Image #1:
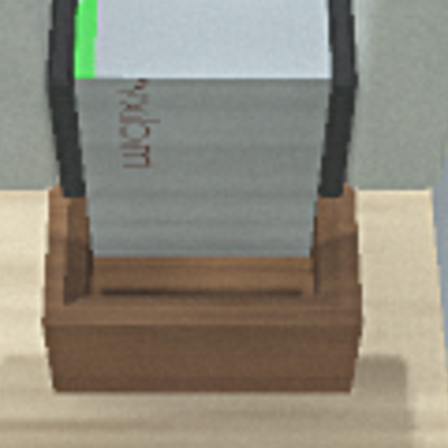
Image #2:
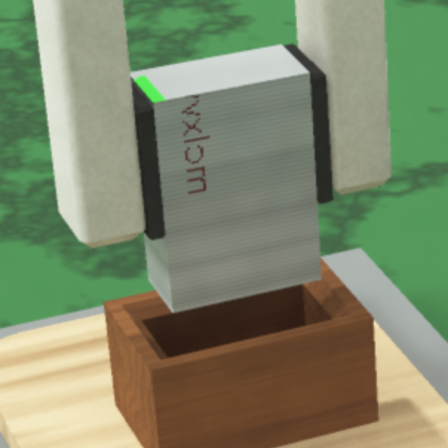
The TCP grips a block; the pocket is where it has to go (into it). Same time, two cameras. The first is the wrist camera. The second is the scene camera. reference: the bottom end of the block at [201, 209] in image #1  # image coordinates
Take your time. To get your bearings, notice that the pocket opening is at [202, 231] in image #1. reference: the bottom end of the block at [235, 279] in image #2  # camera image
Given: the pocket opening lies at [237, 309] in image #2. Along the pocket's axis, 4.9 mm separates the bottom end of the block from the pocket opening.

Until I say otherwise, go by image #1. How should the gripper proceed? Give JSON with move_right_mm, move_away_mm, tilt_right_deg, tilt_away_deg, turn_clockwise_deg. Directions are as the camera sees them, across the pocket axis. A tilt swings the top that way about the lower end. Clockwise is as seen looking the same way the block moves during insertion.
{"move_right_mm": 0.1, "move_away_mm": 0.2, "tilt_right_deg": 0, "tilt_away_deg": 0, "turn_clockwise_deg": 0}
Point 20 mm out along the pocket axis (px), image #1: [202, 127]
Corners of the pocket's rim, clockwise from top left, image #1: [88, 176], [316, 176], [321, 288], [83, 288]
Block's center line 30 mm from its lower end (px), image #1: [202, 37]
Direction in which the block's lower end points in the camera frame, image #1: [0.00, 0.56, 0.83]
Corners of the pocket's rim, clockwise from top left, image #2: [139, 307], [301, 271], [336, 311], [169, 350]
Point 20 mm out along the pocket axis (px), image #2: [227, 182]
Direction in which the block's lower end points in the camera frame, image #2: [0.00, 0.86, 0.51]
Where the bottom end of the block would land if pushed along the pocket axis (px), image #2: [237, 310]
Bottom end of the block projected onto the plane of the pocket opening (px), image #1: [201, 233]
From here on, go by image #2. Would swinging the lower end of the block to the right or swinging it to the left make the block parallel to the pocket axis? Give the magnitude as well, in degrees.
0°
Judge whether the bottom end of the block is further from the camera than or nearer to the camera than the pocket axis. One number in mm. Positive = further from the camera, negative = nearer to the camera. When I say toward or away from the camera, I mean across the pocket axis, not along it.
0
